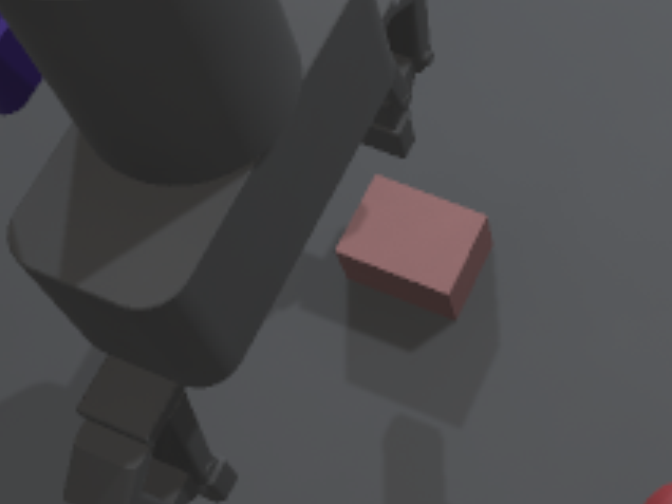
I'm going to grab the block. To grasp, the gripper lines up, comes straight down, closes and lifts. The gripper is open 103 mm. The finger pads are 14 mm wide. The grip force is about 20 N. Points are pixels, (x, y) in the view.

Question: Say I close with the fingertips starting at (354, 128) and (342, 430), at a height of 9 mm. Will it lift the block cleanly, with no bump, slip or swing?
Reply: No
